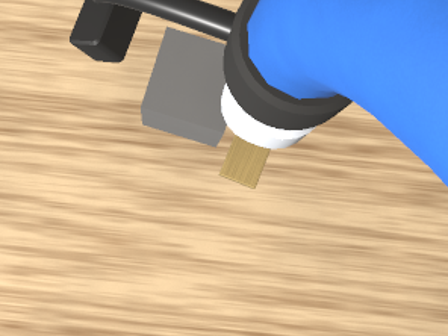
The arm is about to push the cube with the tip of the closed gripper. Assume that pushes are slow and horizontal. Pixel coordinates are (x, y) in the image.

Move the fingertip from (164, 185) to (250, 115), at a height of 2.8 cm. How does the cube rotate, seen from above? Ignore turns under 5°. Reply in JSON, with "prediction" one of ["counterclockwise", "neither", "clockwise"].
{"prediction": "counterclockwise"}
